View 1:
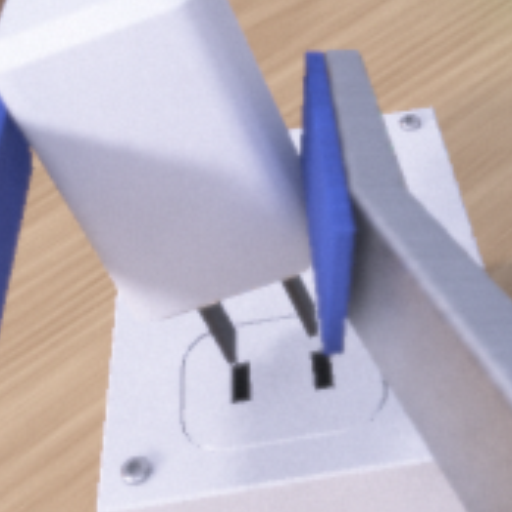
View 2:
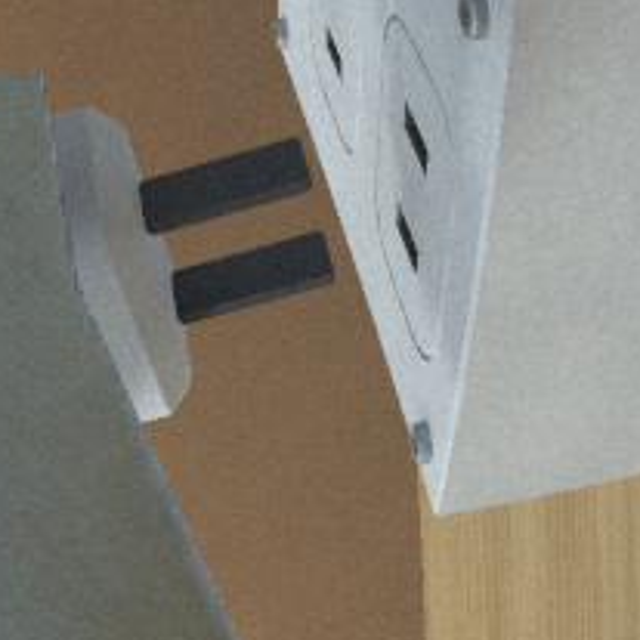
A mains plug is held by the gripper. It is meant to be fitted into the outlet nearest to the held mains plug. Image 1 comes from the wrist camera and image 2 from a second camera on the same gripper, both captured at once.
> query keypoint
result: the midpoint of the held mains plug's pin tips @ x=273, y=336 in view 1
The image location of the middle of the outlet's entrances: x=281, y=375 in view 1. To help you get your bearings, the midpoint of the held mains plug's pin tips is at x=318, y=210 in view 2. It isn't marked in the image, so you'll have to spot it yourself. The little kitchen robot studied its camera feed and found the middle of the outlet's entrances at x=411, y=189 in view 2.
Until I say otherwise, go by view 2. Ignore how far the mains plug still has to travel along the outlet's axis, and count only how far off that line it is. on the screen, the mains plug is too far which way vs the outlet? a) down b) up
a
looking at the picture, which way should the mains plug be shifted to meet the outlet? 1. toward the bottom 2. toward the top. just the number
2
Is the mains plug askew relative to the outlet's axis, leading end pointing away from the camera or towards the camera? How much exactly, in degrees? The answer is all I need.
Towards, 9°
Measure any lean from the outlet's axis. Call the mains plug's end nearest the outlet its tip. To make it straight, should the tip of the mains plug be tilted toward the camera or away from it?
The tip should be tilted 9° away from the camera.
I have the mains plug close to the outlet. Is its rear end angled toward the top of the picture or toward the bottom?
Bottom
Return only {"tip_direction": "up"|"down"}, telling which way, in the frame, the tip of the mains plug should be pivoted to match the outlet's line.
{"tip_direction": "down"}
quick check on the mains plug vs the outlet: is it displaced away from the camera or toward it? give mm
toward the camera, 1 mm
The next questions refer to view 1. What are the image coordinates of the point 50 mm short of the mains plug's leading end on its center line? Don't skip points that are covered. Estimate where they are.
x=132, y=70
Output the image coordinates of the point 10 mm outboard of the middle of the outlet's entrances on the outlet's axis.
x=271, y=328
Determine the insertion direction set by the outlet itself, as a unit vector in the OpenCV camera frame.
[0.14, 0.86, 0.49]
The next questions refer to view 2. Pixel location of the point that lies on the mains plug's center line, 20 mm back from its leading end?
x=118, y=266
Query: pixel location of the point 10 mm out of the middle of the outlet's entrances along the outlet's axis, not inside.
x=311, y=204
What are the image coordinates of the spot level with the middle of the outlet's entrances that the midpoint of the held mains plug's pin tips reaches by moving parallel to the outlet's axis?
x=414, y=195
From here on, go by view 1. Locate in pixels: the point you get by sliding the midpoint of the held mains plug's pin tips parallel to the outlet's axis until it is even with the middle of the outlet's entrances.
x=282, y=380
